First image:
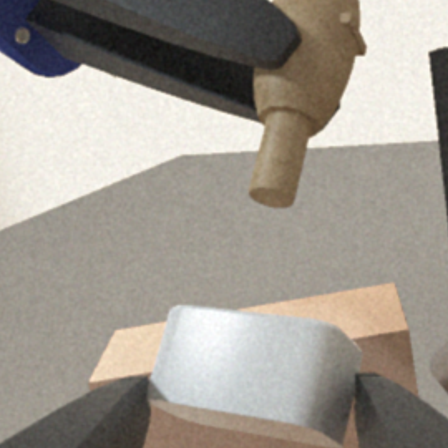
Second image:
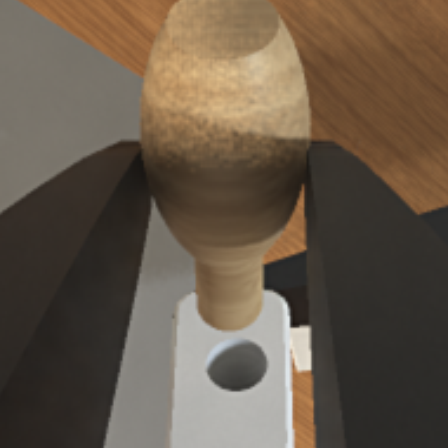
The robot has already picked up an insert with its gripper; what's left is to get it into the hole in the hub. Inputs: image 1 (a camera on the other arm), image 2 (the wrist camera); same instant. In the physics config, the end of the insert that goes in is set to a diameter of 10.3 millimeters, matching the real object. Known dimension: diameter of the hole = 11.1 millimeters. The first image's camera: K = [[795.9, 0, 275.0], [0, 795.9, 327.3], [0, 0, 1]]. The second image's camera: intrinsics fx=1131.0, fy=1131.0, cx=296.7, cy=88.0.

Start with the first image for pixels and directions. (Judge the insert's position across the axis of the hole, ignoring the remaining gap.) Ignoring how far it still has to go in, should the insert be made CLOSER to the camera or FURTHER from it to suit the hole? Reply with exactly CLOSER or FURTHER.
CLOSER
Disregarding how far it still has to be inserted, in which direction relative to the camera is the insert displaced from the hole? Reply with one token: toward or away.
away
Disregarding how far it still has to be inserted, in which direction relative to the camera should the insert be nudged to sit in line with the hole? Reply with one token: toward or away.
toward
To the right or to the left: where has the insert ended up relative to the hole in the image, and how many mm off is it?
To the left, 7 mm
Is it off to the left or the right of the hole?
left
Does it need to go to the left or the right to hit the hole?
right
